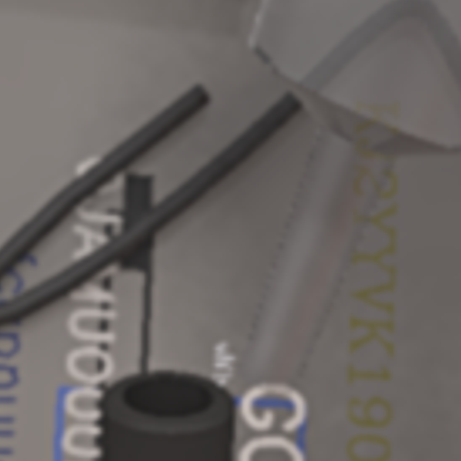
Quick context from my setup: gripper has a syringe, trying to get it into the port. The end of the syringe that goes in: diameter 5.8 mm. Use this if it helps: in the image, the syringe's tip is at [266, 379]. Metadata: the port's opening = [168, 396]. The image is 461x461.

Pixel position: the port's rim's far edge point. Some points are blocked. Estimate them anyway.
[170, 377]
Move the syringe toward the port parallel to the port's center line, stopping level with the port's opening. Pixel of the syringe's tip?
[266, 388]
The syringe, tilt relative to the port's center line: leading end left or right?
Left
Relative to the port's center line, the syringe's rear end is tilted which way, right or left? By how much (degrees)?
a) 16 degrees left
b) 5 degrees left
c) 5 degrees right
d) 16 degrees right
d
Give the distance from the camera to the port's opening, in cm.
8.9 cm
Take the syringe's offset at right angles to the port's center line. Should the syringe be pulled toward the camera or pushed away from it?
pulled
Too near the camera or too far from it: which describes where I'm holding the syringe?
Too far from it.
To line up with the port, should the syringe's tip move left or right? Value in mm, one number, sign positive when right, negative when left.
-7
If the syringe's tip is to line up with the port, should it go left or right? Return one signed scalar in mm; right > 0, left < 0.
-7
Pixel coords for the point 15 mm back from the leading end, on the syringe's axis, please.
[338, 195]
